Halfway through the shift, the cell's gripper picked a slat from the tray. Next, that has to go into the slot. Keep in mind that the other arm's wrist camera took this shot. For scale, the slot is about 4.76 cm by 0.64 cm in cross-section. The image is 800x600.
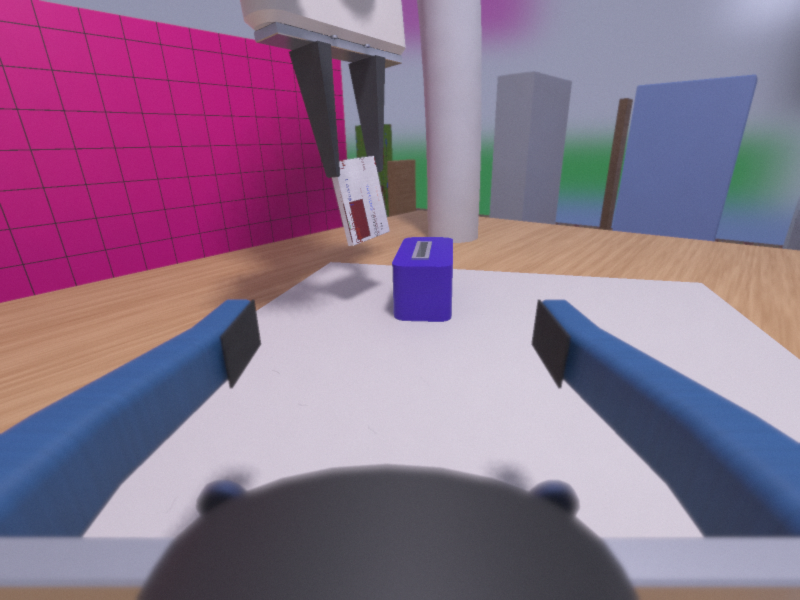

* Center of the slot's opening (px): (422, 248)
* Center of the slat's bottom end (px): (370, 238)
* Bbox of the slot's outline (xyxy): [416, 242, 428, 256]
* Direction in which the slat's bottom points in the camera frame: [0.20, 0.94, 0.29]
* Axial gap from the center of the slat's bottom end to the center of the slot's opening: 9 mm
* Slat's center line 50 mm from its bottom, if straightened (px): (366, 173)
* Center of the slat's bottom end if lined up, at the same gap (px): (422, 238)
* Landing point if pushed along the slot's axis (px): (370, 248)

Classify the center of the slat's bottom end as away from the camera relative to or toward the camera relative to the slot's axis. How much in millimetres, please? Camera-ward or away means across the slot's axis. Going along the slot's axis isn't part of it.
Can't tell exactly from this view: somewhere between 7 mm toward and 7 mm away. I'd look again from closer, or from another side.

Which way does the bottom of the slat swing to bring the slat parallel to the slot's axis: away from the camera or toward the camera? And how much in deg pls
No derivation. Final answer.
Away, 4 deg

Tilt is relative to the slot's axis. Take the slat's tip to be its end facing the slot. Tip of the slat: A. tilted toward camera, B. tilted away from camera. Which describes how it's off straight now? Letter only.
A

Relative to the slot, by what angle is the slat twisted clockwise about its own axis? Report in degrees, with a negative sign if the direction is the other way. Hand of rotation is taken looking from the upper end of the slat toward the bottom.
27

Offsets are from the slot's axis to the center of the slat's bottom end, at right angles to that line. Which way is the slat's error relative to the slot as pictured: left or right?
Left

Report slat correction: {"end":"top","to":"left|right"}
{"end":"top","to":"right"}

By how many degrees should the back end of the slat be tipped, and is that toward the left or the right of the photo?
10°, toward the right.
